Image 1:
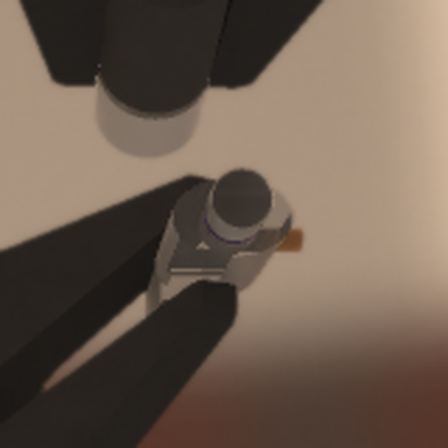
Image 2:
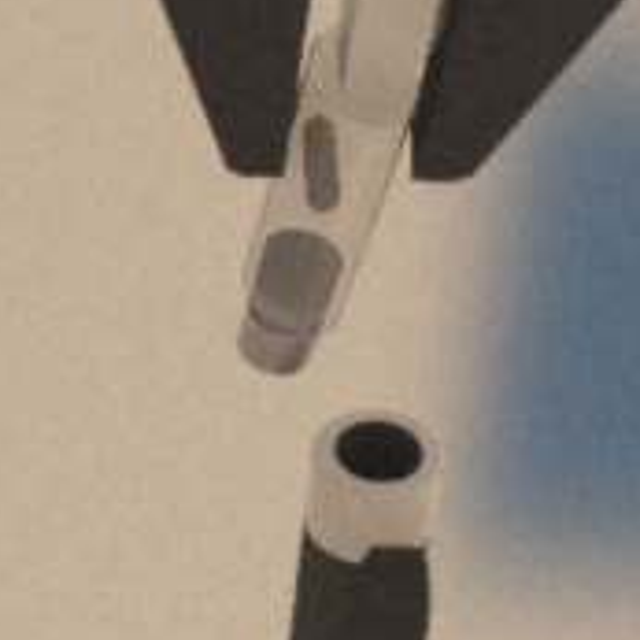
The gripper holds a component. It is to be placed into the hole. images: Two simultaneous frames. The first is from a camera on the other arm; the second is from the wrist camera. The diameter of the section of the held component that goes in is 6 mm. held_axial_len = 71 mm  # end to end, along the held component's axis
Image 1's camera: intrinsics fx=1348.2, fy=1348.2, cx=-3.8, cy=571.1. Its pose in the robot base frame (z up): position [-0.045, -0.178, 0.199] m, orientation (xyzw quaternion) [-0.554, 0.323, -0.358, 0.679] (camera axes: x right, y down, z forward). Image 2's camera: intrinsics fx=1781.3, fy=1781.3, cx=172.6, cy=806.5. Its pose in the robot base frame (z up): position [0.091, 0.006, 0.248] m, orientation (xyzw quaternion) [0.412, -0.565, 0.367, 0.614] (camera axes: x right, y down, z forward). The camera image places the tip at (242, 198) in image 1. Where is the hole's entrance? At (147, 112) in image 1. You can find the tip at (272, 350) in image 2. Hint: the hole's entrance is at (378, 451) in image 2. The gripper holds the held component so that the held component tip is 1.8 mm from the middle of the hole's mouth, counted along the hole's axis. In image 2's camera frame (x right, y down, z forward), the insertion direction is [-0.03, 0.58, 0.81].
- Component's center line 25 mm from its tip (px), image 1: (207, 266)
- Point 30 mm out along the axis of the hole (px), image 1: (123, 253)
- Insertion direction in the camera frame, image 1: [-0.02, -0.22, -0.98]
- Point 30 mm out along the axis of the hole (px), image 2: (437, 92)
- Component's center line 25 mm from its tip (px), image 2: (369, 61)
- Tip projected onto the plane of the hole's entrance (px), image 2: (270, 368)
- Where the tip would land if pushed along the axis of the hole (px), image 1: (245, 189)
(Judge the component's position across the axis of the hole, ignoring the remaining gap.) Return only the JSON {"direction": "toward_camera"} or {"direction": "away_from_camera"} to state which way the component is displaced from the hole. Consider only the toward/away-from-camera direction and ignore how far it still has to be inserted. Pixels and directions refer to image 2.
{"direction": "away_from_camera"}
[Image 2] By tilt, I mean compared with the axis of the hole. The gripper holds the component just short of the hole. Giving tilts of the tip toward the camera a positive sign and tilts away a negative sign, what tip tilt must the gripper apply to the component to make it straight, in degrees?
-1.6°
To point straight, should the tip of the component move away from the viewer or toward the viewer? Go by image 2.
away
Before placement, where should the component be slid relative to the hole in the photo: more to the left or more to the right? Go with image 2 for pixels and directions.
It should be slid more to the right.
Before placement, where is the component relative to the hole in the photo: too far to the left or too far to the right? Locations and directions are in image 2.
It's too far to the left.
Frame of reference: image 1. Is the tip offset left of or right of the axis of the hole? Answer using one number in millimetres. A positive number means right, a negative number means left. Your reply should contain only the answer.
+11
